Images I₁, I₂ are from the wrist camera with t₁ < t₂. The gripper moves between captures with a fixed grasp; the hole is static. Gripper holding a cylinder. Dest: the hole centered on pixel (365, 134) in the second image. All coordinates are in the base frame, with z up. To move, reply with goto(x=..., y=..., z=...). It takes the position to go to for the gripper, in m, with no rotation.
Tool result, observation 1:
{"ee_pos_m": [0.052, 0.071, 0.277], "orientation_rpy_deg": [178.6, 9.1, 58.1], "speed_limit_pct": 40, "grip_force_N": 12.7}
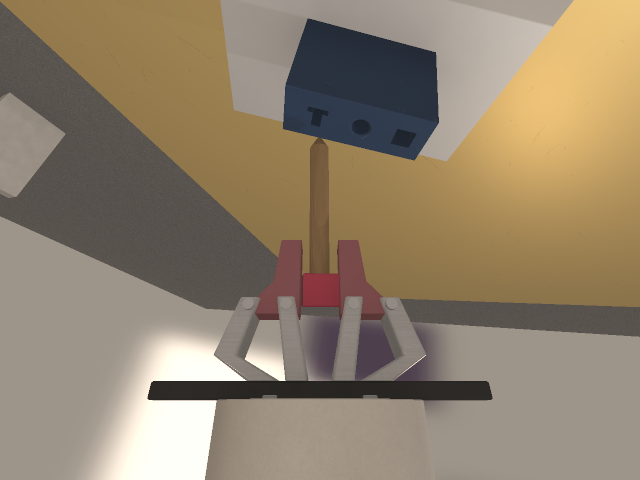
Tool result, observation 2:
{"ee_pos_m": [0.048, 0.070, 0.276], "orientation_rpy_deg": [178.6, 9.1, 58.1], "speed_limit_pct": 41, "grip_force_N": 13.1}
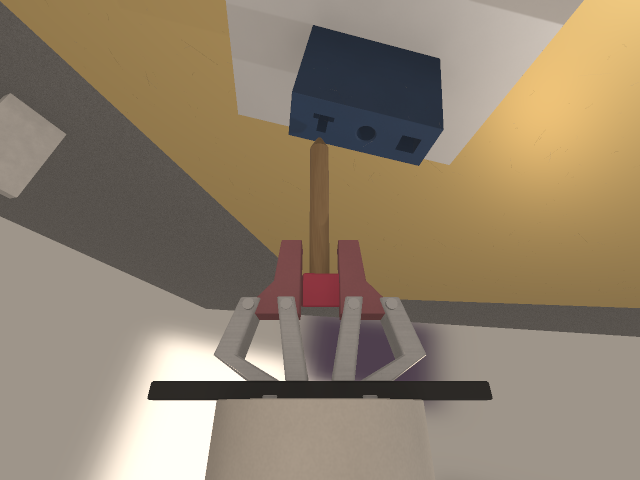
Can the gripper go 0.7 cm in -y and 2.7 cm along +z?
goto(x=0.048, y=0.063, z=0.303)
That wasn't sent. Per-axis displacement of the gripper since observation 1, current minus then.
[-0.004, -0.001, -0.001]
